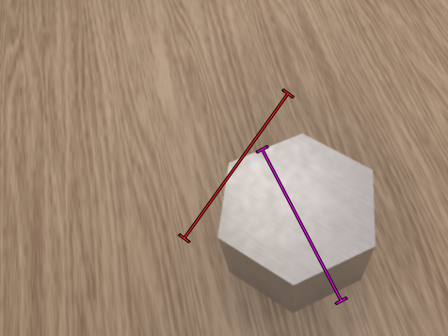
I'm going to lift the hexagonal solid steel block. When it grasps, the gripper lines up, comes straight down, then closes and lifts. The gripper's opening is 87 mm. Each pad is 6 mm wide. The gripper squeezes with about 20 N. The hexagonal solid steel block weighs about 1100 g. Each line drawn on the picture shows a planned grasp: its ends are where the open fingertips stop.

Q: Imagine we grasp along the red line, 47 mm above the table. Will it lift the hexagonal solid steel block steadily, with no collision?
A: No
